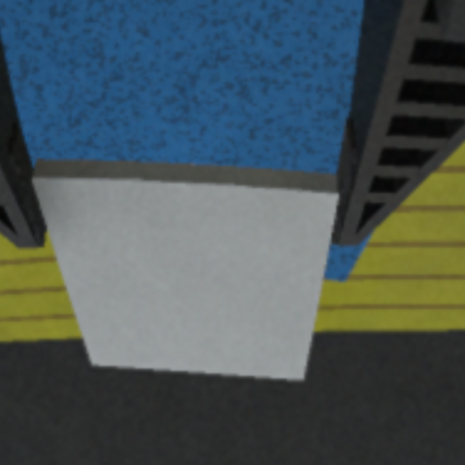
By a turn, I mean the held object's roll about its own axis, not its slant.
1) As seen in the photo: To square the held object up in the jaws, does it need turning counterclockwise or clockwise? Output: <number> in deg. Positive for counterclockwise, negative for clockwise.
5
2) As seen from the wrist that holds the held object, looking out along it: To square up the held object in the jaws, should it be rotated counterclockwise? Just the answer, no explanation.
Yes
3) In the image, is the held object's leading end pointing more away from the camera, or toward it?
Away
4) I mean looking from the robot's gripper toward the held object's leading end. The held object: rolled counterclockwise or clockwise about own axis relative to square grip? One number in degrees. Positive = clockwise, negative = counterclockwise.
5
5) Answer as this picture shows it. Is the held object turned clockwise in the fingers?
Yes
